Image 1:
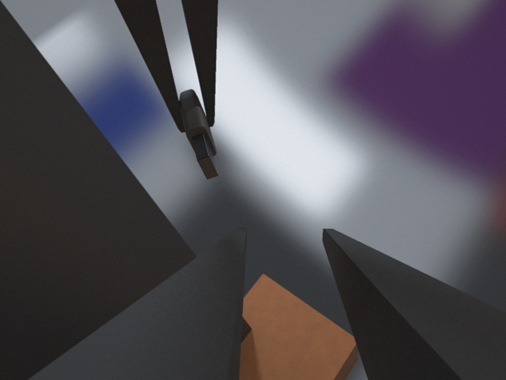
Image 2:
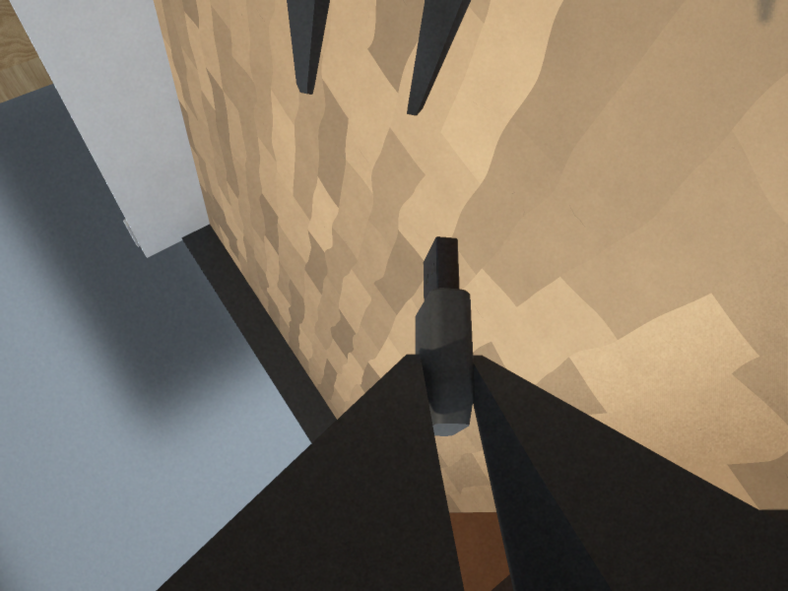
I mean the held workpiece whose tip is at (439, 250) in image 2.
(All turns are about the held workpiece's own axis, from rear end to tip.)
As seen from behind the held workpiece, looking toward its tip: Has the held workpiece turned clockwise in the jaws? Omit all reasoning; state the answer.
Yes
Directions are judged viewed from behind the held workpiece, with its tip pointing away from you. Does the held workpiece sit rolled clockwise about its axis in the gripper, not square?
Yes
